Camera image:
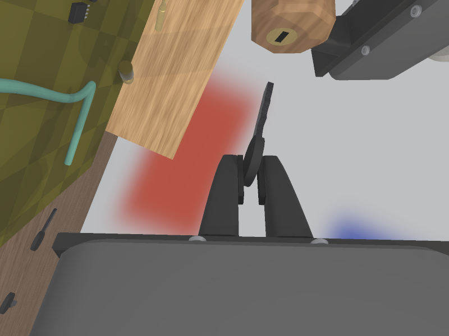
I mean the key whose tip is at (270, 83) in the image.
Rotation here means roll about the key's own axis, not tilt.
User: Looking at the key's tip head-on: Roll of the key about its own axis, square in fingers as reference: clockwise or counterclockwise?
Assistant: counterclockwise
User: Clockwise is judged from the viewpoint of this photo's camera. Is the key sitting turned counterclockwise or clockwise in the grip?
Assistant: clockwise
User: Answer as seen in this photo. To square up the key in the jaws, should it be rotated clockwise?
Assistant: no
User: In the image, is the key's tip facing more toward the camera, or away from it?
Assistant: away
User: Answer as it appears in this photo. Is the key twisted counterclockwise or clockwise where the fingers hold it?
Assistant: clockwise
